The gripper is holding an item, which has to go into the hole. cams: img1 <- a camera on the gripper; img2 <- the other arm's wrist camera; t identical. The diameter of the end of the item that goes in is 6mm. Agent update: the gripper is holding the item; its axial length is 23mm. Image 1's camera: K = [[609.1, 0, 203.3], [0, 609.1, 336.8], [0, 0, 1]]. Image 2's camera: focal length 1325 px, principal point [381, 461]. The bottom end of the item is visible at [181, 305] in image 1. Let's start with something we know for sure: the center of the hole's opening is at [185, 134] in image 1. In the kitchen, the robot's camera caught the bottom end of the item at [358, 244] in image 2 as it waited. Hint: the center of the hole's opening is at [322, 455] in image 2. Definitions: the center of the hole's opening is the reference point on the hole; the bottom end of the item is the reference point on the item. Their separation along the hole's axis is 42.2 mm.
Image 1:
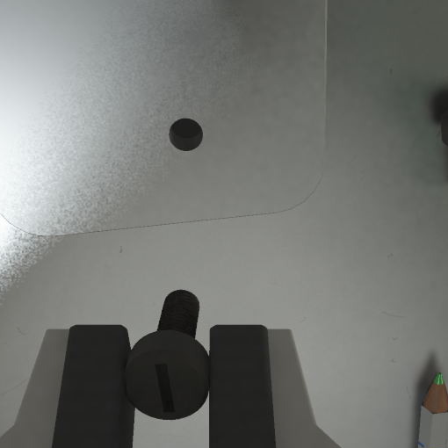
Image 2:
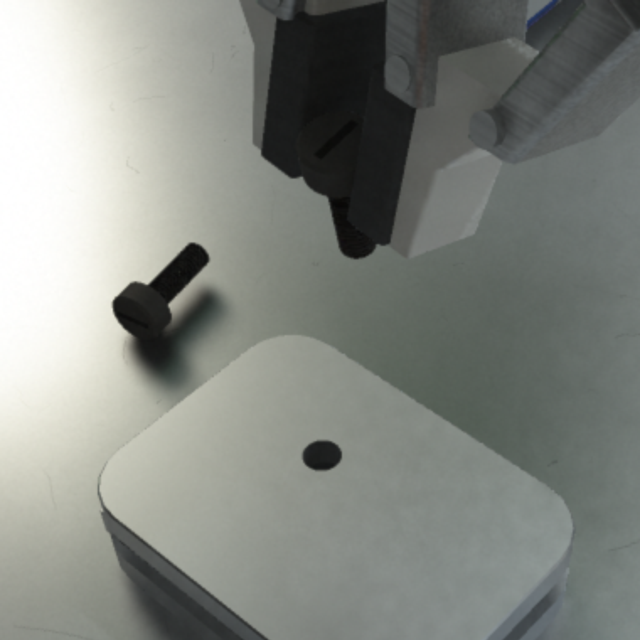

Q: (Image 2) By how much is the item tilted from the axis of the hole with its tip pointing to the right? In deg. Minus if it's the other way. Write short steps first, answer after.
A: Tip at [358, 244]
20 mm back along its center line: [339, 154]
If it were straight, that would be at [353, 136]
The difference has a component of 15.6 px to the left
At about 7.2 px/mm, that's 15.6 / 7.2 = 2.2 mm
Its tail end leans asin(2.2 / 20) = 6° that way, so its tip points to the right
So: 6
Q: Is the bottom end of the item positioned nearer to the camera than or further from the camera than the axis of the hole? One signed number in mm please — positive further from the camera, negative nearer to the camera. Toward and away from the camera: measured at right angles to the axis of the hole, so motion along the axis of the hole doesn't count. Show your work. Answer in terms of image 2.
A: Image 2: tip at [358, 244], hole at [322, 455]
Image 1: tip at [181, 305], hole at [185, 134]
Let g be the gap along the axis, d the offset away from image 2's camera, and s the offset to the right in image 2
s ≈ 7.9 mm
In image 2 it looks 31.4 mm out along the axis: 0.63 g + 0.77 d - 0.02 s = 31.4
In image 1 it looks 0.8 mm across the axis (right is positive): 0.83 d - 0.56 s = 0.8
Solving: g = 42.4 mm, d = 6.3 mm
So: 6.3
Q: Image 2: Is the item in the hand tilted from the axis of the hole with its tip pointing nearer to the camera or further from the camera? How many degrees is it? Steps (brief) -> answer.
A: If it were straight, the item would be seen about 48° from end-on
It's seen about 39° from end-on
Its tail end leans 48 - 39 = 9° nearer to the camera, so its tip points further from the camera
So: Further, 9 degrees
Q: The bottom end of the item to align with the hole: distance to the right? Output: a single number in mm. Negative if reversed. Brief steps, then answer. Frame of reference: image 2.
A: Tip at [358, 244], hole at [322, 455]
Gap along the axis ≈ 42.2 mm
Pushed straight in, it lands at [365, 425]
Its miss has a component of 45.4 px to the right
Scale that way ≈ 5.73 px/mm
Offset = 45.4 / 5.73 = 7.9 mm
So: -7.9
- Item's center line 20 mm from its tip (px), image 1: [167, 375]
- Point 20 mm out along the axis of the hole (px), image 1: [183, 182]
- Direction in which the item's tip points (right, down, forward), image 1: [0.06, -0.52, 0.85]
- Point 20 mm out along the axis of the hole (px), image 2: [315, 377]
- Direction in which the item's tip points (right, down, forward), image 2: [0.11, 0.48, 0.87]
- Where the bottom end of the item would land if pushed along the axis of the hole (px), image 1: [187, 180]
